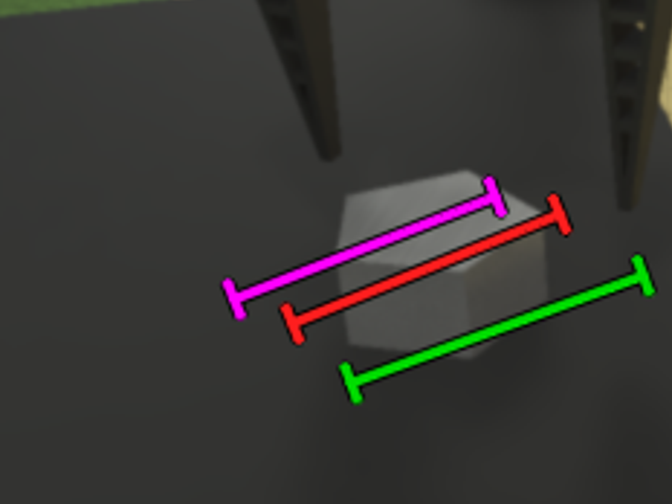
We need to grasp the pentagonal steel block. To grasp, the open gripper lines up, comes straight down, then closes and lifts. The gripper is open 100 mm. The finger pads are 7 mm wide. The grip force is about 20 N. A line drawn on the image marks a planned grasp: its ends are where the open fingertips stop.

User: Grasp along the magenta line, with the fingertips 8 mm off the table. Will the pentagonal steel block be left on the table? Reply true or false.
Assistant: true
